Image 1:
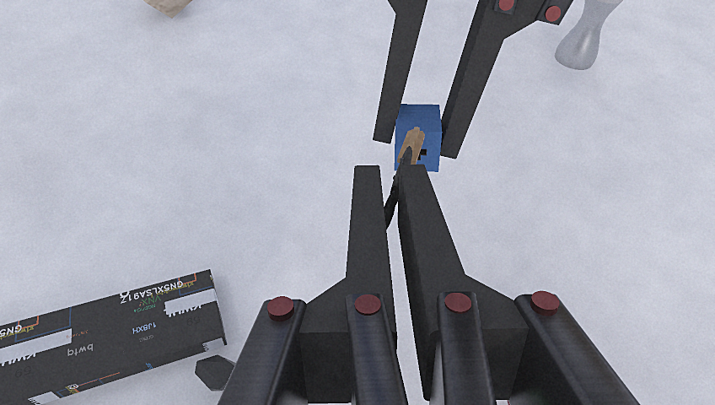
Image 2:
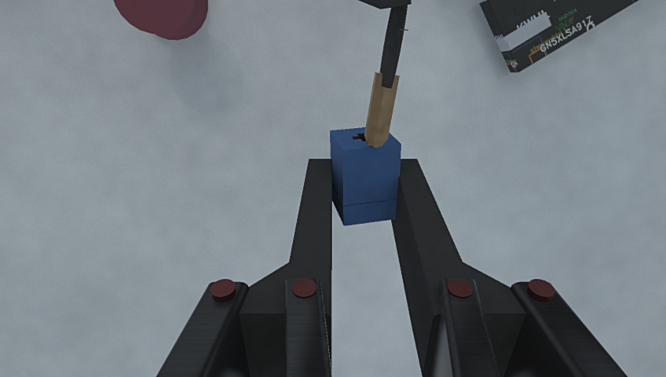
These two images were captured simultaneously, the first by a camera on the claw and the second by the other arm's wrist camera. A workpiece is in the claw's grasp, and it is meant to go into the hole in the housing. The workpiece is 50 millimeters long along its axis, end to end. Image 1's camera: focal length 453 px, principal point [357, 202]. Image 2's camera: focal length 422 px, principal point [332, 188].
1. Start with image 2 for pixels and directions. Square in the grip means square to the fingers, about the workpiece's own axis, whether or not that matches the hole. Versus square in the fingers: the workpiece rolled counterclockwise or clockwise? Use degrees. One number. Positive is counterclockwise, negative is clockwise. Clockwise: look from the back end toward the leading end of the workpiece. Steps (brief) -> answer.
Across its leading end, its midline runs from [367, 144] to [380, 146]
Square in the fingers, that would run from [368, 144] to [380, 146]
So it's rolled about 2° clockwise
=> -2
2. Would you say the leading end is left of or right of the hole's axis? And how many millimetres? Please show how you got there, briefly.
Leading end at [374, 145], hole at [363, 136]
Gap along the axis ≈ 0.5 mm
Pushed straight in, it lands at [374, 147]
Its miss has a component of 10.6 px right
Scale that way ≈ 3.65 px/mm
Offset = 10.6 / 3.65 = 2.9 mm
=> right, 2.9 mm
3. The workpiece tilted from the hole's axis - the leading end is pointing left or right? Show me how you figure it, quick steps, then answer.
Leading end at [374, 145]
30 mm back along its center line: [395, 25]
If it were straight, that would be at [377, 25]
The difference has a component of 19.1 px right
At about 4.23 px/mm, that's 19.1 / 4.23 = 4.5 mm
Its back end leans asin(4.5 / 30) = 9° that way, so its leading end points left
=> left
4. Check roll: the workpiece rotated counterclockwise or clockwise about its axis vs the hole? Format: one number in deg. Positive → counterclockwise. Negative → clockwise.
-4
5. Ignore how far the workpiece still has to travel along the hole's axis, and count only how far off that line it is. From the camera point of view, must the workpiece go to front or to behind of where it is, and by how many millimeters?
To behind, 8.0 mm
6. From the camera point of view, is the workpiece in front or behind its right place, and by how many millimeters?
In front, 8.0 mm
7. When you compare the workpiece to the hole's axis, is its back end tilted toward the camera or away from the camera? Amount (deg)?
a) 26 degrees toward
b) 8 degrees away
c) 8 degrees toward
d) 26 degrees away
b
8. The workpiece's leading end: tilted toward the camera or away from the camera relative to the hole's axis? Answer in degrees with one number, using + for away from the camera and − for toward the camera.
-8
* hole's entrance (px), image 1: [417, 152]
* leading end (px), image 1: [417, 131]
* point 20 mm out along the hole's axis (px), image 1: [417, 182]
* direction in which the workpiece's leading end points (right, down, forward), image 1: [0.28, -0.64, 0.72]
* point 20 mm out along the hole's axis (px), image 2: [364, 64]
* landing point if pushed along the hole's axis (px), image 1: [417, 130]
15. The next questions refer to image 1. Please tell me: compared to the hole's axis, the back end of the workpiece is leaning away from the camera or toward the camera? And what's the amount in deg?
away, 4 degrees
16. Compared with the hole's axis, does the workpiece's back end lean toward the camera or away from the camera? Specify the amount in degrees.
away, 4 degrees
